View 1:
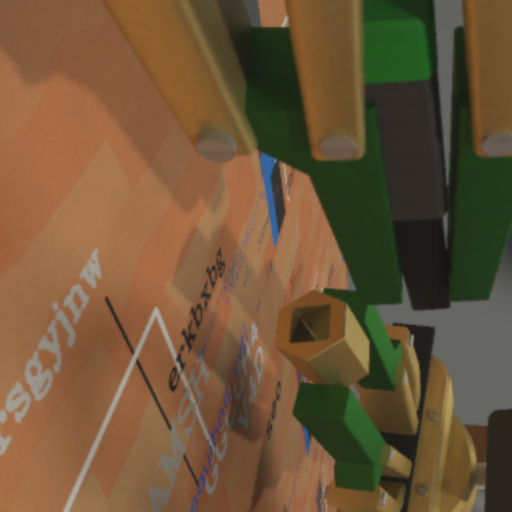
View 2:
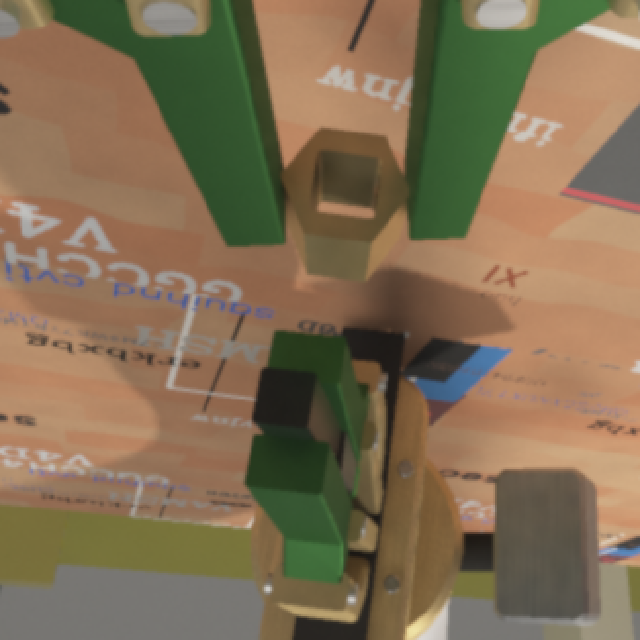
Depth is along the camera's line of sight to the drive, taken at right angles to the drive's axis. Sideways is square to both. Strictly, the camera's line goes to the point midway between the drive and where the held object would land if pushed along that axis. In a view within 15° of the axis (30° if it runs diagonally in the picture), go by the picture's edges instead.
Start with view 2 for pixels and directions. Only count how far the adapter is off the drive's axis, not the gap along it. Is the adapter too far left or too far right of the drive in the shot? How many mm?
Right, 19.1 mm

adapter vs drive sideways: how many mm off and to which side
19.1 mm, right

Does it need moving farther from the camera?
No.

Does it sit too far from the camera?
Yes.

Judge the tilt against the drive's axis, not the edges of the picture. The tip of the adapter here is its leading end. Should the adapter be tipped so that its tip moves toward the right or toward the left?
Its tip should move toward the right.

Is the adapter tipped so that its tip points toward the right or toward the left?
Its tip points toward the left.

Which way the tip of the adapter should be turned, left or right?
It should be turned to the right.

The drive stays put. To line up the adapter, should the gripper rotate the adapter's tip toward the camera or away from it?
Rotate the tip 8° toward the camera.

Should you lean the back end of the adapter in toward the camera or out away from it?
away
